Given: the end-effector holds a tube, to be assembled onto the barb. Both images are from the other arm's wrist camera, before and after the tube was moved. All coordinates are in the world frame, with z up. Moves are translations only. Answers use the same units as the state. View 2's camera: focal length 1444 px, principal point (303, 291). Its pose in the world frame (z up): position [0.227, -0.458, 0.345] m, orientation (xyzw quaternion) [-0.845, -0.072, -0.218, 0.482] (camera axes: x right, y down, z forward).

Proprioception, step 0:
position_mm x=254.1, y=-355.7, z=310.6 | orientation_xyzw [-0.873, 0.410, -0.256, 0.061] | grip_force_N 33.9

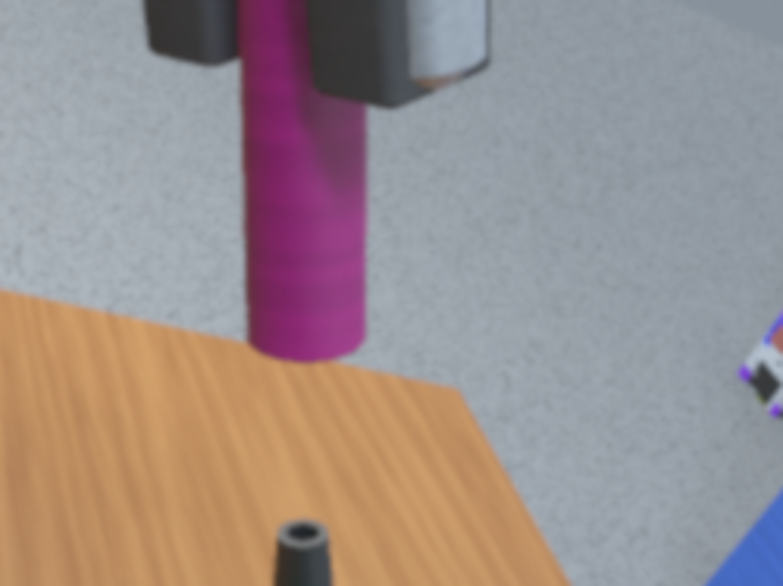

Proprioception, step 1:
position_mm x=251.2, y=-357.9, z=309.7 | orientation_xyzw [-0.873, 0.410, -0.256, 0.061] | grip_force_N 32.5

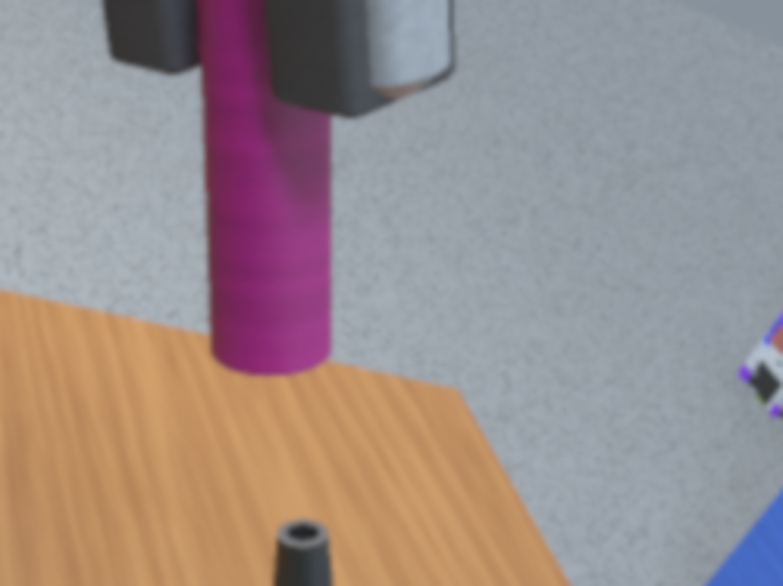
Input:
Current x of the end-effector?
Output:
251.2 mm
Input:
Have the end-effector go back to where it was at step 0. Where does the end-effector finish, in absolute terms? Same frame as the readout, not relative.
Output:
x=254.1, y=-355.7, z=310.6
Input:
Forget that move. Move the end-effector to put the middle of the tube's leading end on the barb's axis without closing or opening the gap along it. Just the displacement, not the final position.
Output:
x=1.9, y=-2.2, z=1.3
